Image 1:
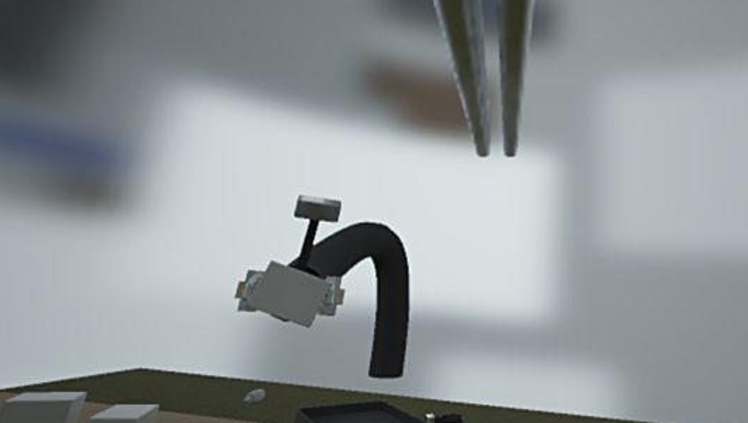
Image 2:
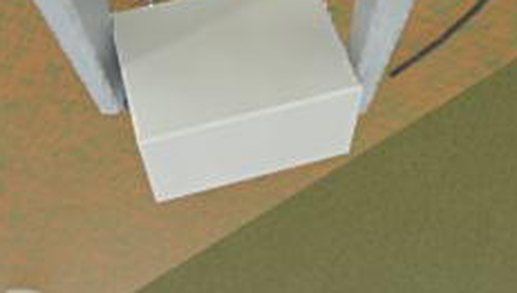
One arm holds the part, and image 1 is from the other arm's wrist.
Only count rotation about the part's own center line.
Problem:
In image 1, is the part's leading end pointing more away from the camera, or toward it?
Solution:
Toward
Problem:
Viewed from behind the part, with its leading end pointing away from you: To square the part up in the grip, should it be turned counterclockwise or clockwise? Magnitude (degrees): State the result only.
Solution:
Clockwise, 16°
